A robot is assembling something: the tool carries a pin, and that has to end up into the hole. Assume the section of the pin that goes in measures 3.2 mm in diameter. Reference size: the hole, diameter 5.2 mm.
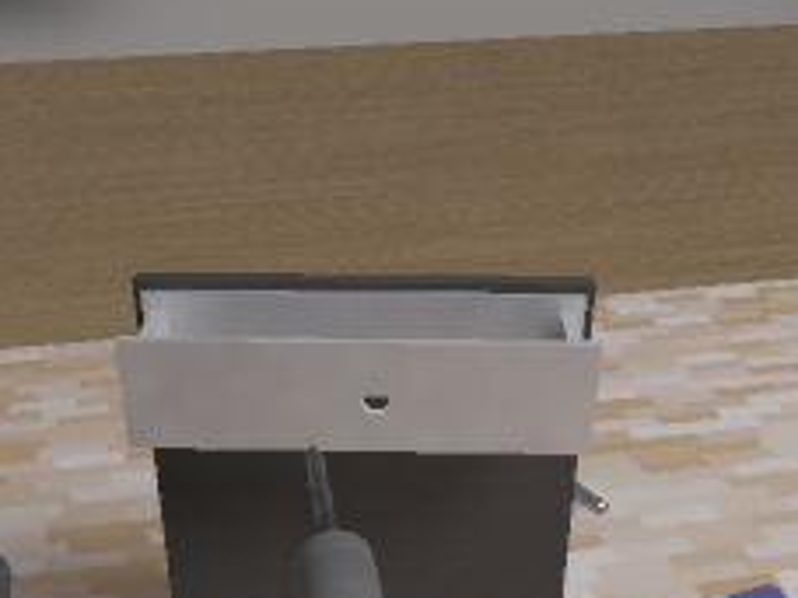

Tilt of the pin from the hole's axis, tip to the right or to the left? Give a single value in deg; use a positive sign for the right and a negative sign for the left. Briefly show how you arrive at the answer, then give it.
Tip at (311, 444)
30 mm back along its center line: (330, 544)
If it were straight, that would be at (294, 543)
The difference has a component of 35.6 px to the right
At about 6.44 px/mm, that's 35.6 / 6.44 = 5.5 mm
Its back end leans asin(5.5 / 30) = 11° that way, so its tip points to the left
Answer: -11
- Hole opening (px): (376, 402)
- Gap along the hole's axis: 17.9 mm
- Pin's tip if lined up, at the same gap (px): (372, 450)
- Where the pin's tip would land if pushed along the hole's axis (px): (319, 397)
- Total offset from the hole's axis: 11.0 mm
